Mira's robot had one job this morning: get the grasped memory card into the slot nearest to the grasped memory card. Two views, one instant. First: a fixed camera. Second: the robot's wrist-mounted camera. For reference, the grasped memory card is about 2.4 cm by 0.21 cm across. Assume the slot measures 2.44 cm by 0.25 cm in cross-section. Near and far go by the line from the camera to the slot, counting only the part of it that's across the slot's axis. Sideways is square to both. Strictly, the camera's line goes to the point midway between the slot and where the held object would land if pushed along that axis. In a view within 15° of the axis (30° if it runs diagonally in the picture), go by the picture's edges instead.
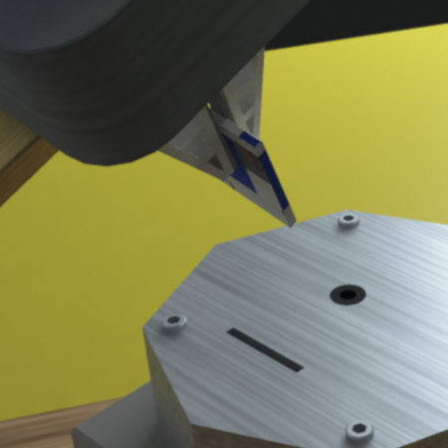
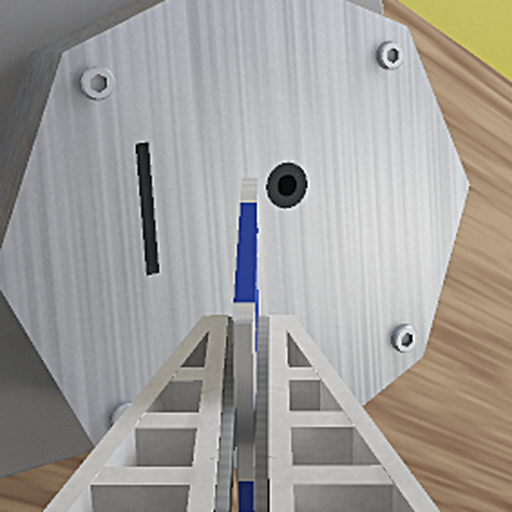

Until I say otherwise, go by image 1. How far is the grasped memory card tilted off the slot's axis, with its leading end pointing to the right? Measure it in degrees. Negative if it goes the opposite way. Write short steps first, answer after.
Leading end at (253, 197)
30 mm back along its center line: (216, 121)
If it were straight, that would be at (241, 70)
The difference has a component of 29.2 px to the left
At about 5.06 px/mm, that's 29.2 / 5.06 = 5.8 mm
Its rear end leans asin(5.8 / 30) = 11° that way, so its leading end points to the right
=> 11
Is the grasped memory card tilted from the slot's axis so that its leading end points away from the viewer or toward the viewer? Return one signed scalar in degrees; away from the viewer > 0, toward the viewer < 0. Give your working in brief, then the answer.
If it were straight, the grasped memory card would be seen about 61° from end-on
It's seen about 33° from end-on
Its rear end leans 61 - 33 = 28° toward the viewer, so its leading end points away from the viewer
=> 28
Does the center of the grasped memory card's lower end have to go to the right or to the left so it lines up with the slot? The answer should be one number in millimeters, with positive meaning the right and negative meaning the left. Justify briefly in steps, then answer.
Leading end at (253, 197), slot at (264, 349)
Gap along the axis ≈ 40.4 mm
Pushed straight in, it lands at (267, 345)
Its miss has a component of 3.7 px to the right
Scale that way ≈ 4.29 px/mm
Offset = 3.7 / 4.29 = 0.9 mm
=> -0.9
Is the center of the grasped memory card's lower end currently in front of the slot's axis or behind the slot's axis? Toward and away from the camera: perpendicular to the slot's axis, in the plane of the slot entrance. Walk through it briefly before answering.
Image 1: leading end at (253, 197), slot at (264, 349)
Image 2: leading end at (251, 256), slot at (147, 209)
Let g be the gap along the axis, d the offset away from image 1's camera, and s the offset to the right in image 1
s ≈ 0.9 mm
In image 1 it looks 33.0 mm out along the axis: 0.8 g + 0.6 d = 33.0
In image 2 it looks -1.3 mm across the axis (down is positive): -1.0 d + 0.05 s = -1.3
Solving: g = 40.2 mm, d = 1.3 mm
=> behind
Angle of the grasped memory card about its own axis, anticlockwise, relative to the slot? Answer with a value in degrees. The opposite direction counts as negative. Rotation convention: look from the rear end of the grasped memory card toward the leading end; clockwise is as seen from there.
0
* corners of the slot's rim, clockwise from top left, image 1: (225, 332), (233, 327), (304, 367), (296, 372)
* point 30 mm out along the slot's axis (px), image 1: (253, 241)
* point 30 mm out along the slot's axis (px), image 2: (211, 245)
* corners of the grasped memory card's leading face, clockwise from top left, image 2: (241, 177), (257, 177), (259, 330), (244, 330)
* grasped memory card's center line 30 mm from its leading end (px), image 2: (245, 408)
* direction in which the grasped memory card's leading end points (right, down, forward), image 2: [0.00, -0.34, 0.94]
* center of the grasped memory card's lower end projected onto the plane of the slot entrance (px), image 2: (155, 205)
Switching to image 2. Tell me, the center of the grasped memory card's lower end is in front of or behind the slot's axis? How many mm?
behind, 0.9 mm
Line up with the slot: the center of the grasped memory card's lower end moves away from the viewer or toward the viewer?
toward
